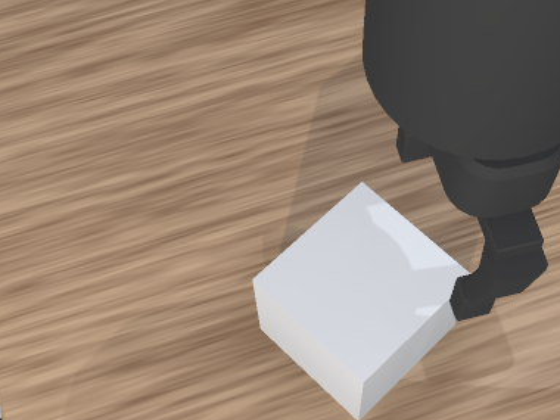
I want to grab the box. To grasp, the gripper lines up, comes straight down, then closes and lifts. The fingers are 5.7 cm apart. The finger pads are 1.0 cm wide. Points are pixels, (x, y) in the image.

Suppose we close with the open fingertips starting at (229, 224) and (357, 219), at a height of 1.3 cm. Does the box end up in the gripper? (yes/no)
no
